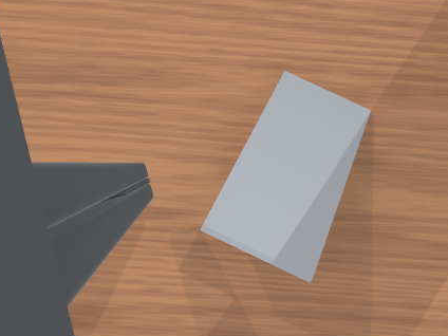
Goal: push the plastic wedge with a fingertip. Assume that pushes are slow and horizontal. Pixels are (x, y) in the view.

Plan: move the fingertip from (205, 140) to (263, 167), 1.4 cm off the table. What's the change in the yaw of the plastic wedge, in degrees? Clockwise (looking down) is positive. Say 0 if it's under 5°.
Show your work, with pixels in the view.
In the view, it goes mostly right.
The center of mass is at (287, 180).
The push's line passes through the center of mass.
Pushing right, through the center of mass, slides it with almost no turn.
Answer: 0
